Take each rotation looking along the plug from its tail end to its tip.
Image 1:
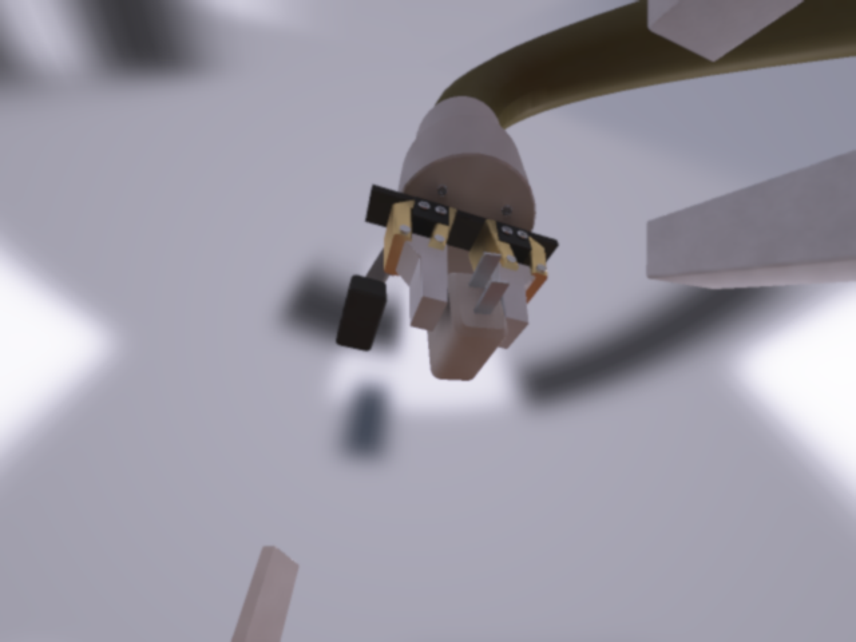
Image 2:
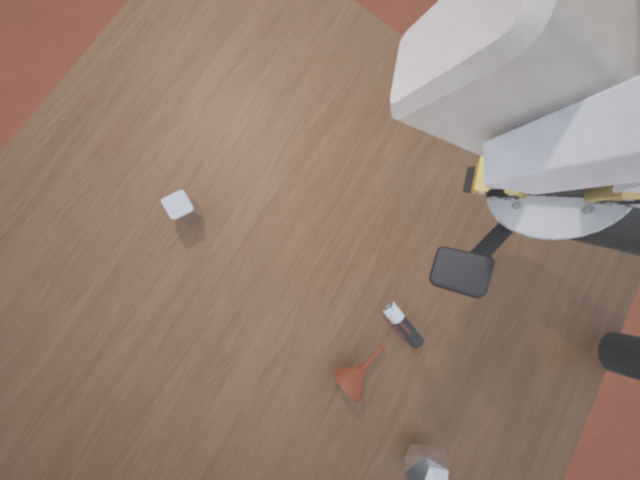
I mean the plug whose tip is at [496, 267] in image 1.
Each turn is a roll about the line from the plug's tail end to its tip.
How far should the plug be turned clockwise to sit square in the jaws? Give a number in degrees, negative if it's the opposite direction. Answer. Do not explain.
-8

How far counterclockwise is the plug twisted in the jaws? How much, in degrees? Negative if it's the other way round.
-8

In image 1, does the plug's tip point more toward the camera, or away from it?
toward
